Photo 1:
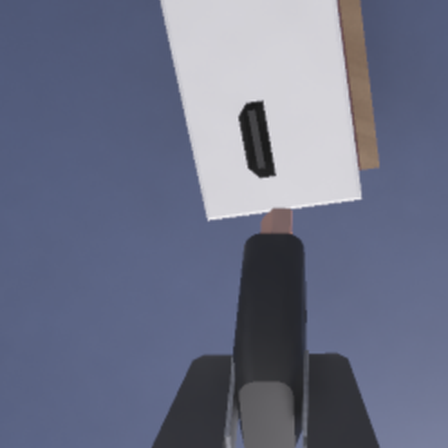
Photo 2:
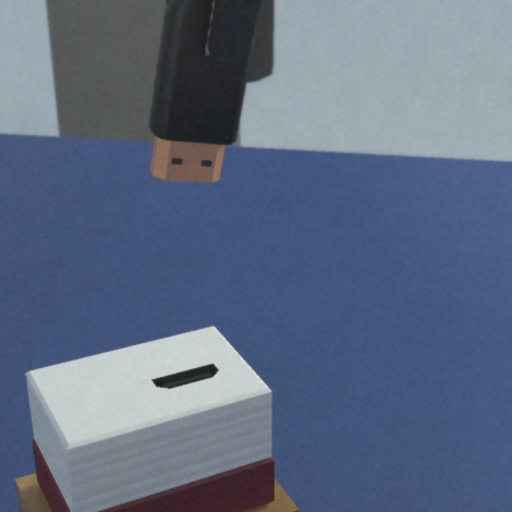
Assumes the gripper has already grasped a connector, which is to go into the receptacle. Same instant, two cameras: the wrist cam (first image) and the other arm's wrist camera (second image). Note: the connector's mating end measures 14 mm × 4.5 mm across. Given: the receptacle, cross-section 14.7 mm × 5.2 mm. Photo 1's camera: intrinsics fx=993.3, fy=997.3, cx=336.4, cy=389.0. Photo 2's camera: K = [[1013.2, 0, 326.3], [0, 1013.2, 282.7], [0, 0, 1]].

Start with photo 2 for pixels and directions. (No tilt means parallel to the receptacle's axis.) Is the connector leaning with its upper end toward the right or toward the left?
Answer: Its upper end is leaning toward the right.
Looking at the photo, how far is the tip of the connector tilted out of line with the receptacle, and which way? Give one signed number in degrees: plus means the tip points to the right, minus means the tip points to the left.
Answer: -11°
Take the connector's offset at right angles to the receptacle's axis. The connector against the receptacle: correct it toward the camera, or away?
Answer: toward the camera
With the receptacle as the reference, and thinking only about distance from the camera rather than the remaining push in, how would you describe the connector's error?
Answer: Further from the camera than the target
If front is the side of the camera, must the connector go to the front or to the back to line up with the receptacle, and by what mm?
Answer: To the front, 5.9 mm.
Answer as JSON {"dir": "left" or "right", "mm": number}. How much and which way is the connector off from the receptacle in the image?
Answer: {"dir": "right", "mm": 1.4}
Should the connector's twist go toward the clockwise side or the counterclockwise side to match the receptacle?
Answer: counterclockwise
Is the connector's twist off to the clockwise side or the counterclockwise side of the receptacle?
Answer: clockwise
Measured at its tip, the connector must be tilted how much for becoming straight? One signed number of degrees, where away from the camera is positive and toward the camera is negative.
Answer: +2°
